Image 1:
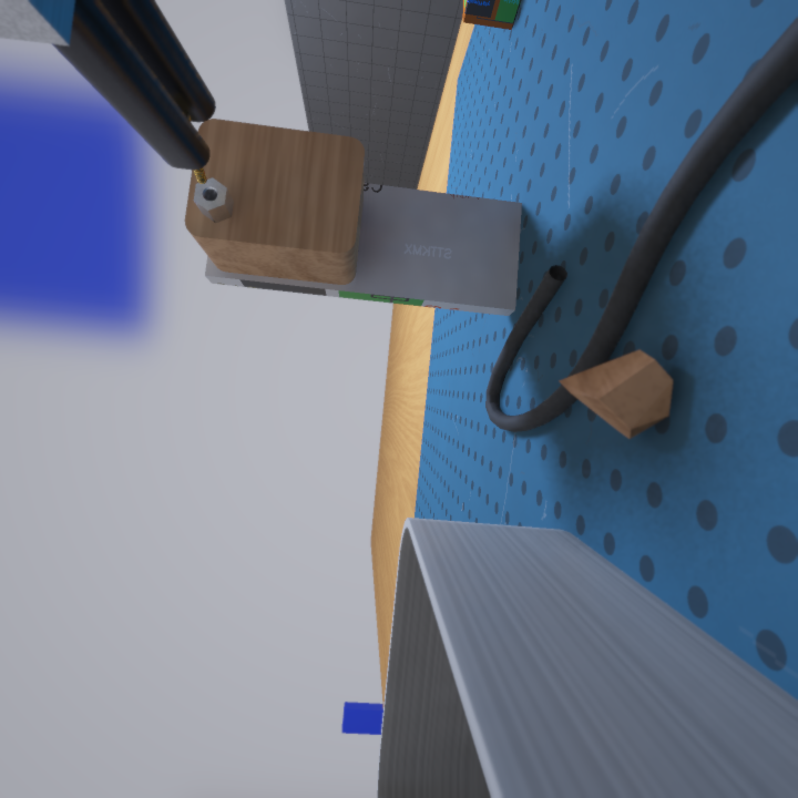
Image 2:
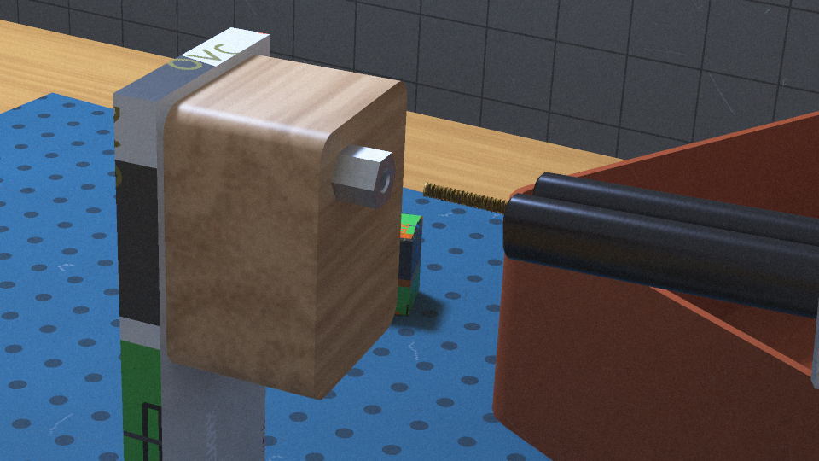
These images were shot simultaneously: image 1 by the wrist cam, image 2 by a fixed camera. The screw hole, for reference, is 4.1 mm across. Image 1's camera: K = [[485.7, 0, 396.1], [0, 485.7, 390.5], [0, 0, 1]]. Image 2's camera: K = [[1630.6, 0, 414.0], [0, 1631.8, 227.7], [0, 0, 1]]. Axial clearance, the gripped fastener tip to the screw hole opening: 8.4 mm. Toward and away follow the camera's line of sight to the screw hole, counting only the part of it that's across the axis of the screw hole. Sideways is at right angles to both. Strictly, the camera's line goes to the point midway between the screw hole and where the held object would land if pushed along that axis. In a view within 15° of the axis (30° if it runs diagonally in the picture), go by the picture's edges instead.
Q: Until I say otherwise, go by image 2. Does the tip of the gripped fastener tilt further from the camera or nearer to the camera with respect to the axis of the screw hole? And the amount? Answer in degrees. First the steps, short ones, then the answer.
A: Tip at [424, 189]
10 mm back along its center line: [474, 200]
If it were straight, that would be at [472, 199]
The difference has a component of 2.1 px further from the camera
At about 1.53 px/mm, that's 2.1 / 1.53 = 1.4 mm
Its back end leans asin(1.4 / 10) = 8° that way, so its tip points nearer to the camera
Answer: nearer, 8°
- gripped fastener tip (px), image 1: [202, 180]
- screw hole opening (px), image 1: [210, 194]
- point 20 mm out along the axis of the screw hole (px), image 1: [189, 158]
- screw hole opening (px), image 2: [385, 180]
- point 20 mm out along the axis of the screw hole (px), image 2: [480, 200]
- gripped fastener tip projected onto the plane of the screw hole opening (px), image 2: [384, 181]
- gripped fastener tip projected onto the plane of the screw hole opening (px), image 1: [210, 194]
